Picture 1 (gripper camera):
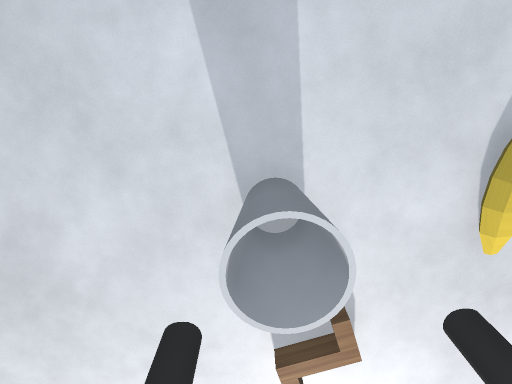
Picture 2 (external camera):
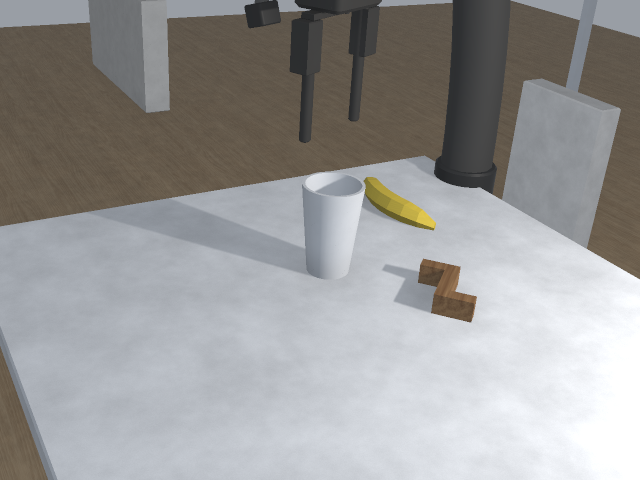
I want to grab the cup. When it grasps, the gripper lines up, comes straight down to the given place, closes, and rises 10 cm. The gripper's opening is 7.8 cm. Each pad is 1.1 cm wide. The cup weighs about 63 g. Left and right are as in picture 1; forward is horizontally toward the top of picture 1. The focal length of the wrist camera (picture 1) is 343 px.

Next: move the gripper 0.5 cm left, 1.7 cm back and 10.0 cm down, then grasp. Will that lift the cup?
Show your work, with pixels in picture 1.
Open fingertips: (218, 247) and (343, 241)
Their height above the table: 6.0 cm
Way in: clear.
The fingers overlap it by 4.5 cm from their tips.
Width at the pads: 6.6 cm
Once gripped, the pads press on it about 5° from head-on.
Weight: about 63 g
Center of mass: (279, 232), 0.4 cm horizontally from the middle of where it's gripped
The pads can hold that.
Answer: Yes.
